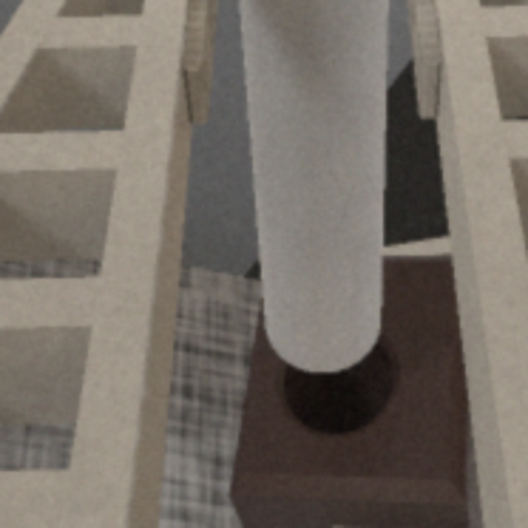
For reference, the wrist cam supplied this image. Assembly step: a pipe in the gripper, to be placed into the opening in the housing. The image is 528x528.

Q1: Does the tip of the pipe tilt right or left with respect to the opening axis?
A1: Left
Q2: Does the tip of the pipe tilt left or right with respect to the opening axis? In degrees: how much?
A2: Left, 7.5°
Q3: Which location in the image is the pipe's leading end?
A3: (323, 318)
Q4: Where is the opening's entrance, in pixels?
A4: (337, 375)
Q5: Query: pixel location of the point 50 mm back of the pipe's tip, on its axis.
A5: (316, 78)
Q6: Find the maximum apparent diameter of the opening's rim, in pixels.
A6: 113 px
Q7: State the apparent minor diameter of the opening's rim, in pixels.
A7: 103 px
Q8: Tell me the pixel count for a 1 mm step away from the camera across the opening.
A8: 6.1
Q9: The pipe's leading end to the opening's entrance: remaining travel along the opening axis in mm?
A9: 15.5 mm
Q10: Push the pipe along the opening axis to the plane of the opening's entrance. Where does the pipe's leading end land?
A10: (338, 375)
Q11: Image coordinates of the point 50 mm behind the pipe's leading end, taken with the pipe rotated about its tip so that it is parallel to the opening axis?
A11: (260, 83)
